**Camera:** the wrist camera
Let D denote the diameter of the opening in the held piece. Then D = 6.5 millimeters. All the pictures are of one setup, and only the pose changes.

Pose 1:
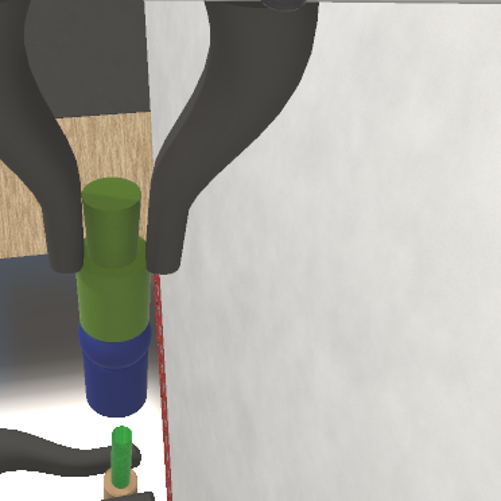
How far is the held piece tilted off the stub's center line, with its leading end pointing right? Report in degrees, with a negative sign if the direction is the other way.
2
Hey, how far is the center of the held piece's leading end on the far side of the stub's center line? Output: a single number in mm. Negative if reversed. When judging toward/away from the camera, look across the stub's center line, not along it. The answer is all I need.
-0.3
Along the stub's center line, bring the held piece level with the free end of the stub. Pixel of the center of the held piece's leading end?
(115, 435)

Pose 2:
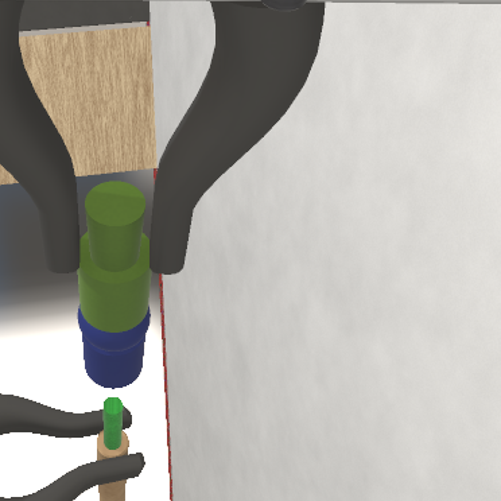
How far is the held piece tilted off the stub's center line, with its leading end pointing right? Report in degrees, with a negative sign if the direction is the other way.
0
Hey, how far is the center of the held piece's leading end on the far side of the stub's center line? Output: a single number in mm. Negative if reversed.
0.0
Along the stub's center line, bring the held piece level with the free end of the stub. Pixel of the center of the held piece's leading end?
(113, 405)

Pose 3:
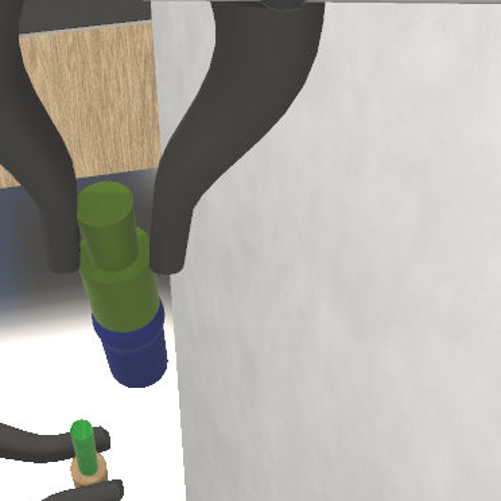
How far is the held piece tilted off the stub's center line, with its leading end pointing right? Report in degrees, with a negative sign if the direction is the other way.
7
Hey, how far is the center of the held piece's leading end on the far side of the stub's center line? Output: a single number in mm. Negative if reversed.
13.8
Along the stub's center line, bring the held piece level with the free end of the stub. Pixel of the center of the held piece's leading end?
(138, 380)

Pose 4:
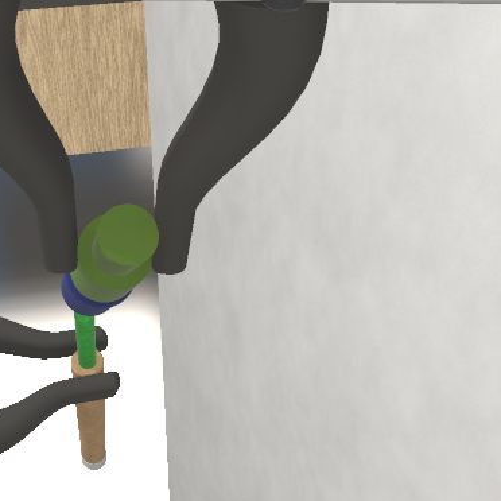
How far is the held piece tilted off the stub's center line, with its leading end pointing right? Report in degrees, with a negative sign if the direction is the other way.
-7
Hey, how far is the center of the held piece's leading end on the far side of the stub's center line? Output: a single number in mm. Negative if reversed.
-1.6
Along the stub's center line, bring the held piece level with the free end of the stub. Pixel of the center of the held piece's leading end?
(91, 317)

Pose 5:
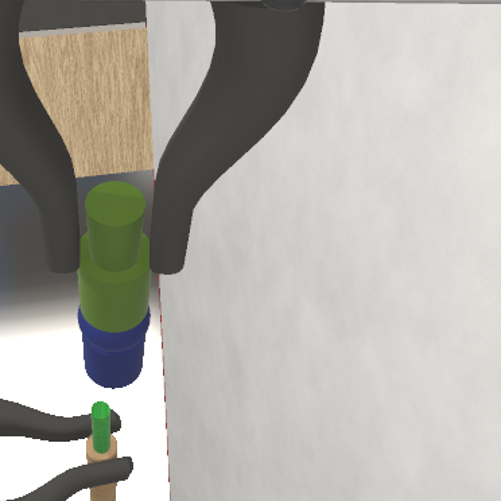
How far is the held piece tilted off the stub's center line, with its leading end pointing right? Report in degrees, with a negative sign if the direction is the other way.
0
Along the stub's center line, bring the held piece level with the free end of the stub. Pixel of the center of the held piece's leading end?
(113, 410)

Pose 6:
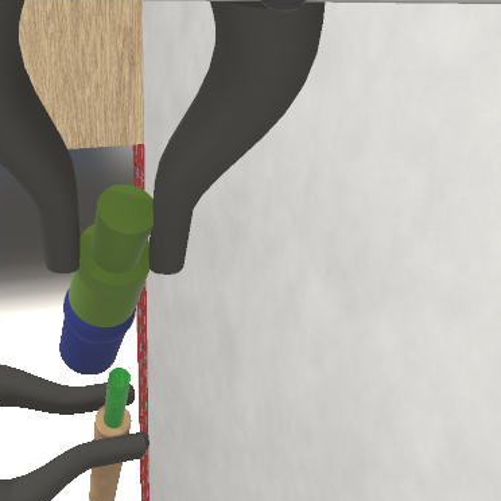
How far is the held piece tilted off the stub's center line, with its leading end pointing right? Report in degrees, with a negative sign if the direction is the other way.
-6
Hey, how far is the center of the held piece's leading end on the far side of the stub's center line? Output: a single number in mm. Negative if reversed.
6.3
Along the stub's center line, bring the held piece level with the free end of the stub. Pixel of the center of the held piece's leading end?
(87, 354)
